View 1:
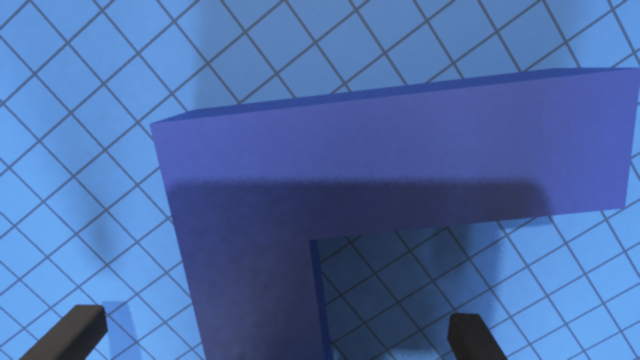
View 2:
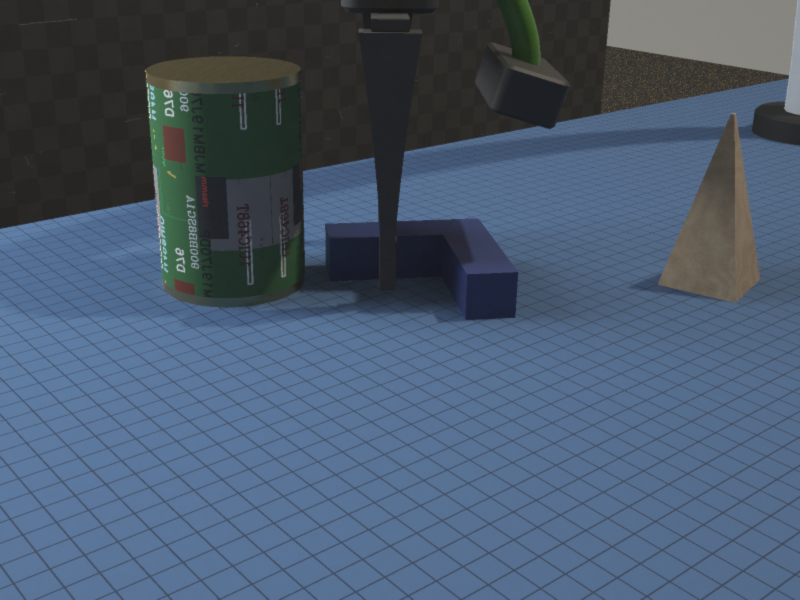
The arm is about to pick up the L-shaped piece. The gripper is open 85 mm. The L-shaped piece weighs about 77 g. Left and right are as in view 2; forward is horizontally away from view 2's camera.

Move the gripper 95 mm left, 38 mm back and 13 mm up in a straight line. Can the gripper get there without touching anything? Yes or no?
No
